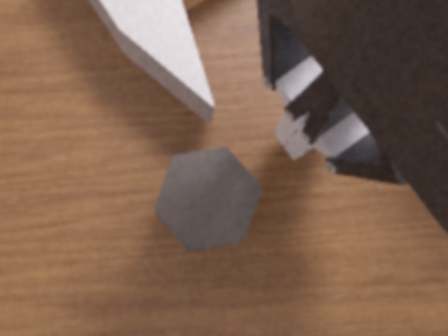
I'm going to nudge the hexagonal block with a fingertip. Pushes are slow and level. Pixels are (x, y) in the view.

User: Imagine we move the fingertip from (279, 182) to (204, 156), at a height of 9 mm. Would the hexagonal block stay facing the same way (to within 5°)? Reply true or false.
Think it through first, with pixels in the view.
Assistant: In the view, it goes mostly left.
The center of mass is at (206, 201).
The push's line passes above the center of mass.
Pushing left, above the center of mass, turns it counterclockwise.
Answer: false
